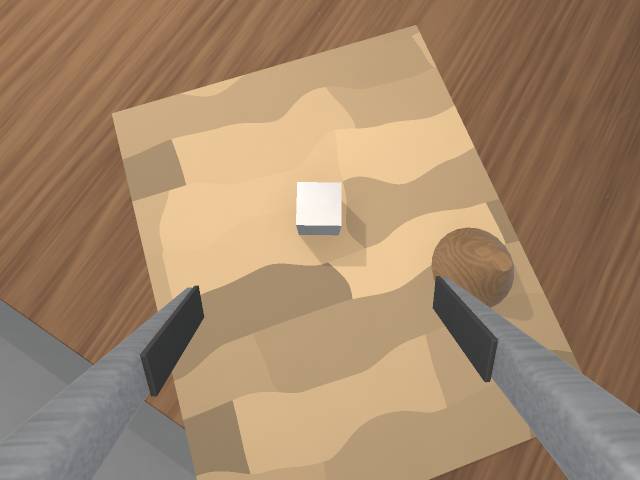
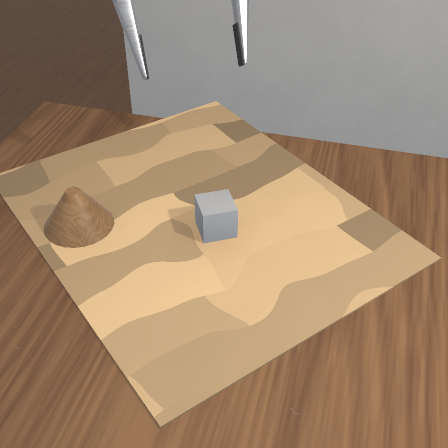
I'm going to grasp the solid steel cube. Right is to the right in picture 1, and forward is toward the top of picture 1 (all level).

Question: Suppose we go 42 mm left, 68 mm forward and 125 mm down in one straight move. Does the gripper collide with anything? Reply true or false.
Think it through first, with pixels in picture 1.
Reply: Path of the gripper's tip: (318, 296) to (268, 216)
Height above the table: 139 mm to 14 mm
After 123 mm, a finger hits the solid steel cube at (338, 225).
Answer: true
